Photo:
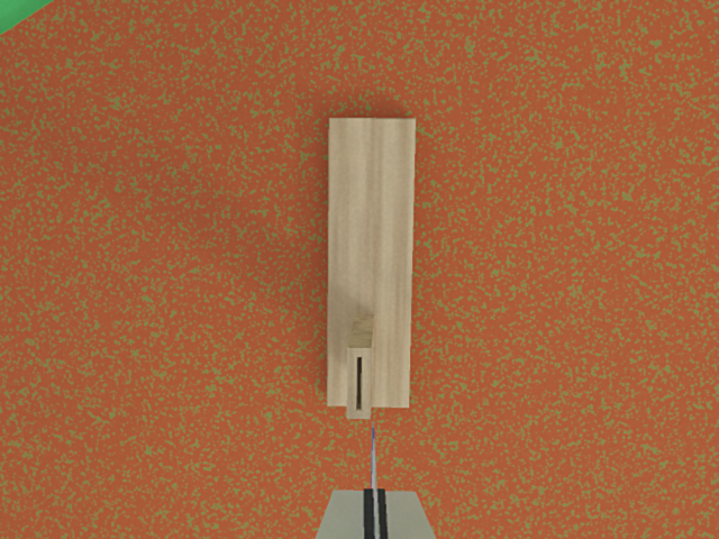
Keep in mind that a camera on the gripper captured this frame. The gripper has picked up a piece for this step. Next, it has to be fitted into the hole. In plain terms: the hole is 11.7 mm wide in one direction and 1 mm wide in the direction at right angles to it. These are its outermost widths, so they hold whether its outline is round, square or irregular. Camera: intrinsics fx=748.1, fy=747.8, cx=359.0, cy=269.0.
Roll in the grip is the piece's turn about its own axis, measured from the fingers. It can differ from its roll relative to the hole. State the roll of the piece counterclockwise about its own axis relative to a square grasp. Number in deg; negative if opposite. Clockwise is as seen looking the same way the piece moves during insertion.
0.0

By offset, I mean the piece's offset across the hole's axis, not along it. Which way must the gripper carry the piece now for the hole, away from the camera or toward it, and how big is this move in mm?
Toward the camera, 12.0 mm.

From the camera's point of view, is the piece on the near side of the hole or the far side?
The far side.

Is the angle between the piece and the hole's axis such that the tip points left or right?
left

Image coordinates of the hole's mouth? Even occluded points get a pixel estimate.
[358, 383]

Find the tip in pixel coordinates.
[372, 445]

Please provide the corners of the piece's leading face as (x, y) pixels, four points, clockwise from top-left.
[371, 421], [373, 421], [372, 470], [370, 470]

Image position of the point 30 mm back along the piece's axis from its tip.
[375, 511]

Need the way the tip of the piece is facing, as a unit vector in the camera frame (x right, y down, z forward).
[0.00, -0.15, 0.99]

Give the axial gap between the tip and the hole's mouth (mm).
4.4 mm

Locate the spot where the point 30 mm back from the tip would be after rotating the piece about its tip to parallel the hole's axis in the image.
[368, 511]
